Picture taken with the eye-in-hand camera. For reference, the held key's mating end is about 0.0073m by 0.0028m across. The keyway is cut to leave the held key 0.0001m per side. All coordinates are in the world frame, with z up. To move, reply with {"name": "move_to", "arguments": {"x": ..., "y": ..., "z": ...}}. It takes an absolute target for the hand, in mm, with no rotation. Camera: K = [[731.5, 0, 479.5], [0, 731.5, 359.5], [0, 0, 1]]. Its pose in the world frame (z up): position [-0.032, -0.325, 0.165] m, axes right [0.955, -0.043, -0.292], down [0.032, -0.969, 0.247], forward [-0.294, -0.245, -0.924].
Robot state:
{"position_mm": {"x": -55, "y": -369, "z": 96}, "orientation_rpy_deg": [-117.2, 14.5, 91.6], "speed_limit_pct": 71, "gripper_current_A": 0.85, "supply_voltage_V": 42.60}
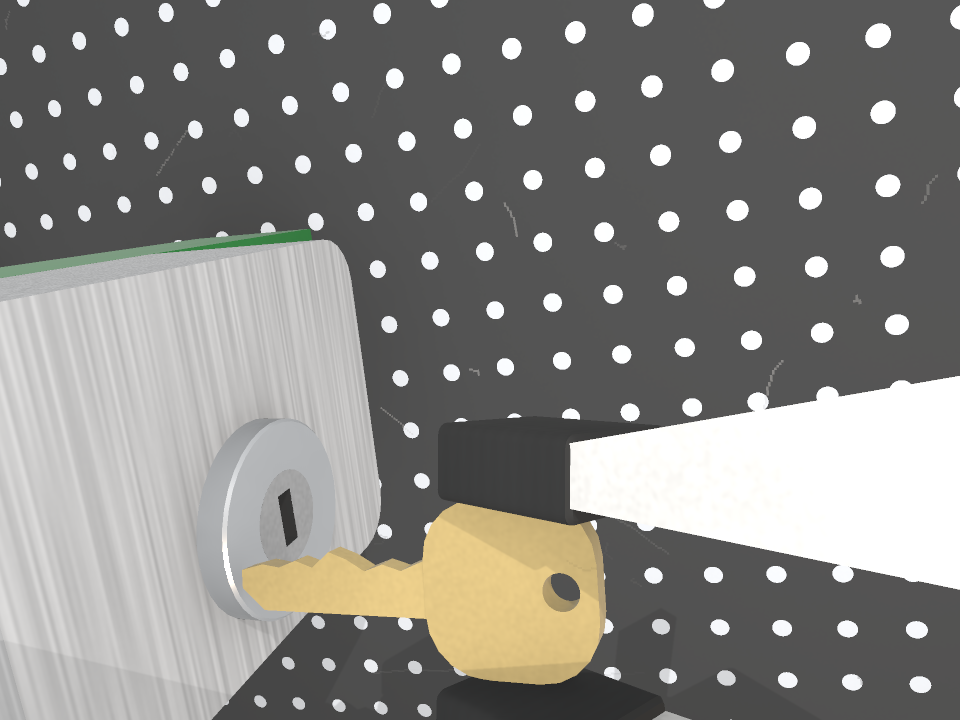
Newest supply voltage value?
42.60 V
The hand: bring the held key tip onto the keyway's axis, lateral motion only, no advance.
{"name": "move_to", "arguments": {"x": -55, "y": -367, "z": 84}}
